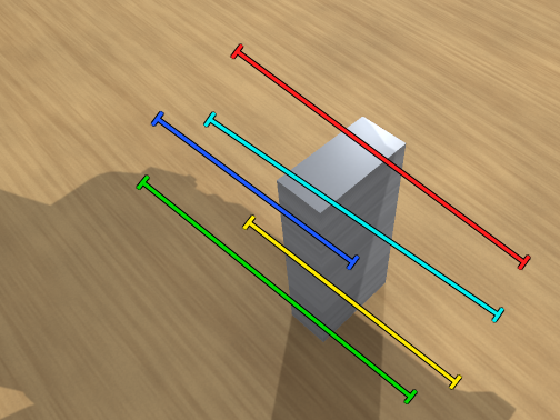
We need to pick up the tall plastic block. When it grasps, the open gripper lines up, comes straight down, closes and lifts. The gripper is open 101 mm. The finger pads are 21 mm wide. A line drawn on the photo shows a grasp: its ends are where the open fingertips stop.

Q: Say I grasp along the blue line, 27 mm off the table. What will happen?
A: A finger hits the tall plastic block on the way in.
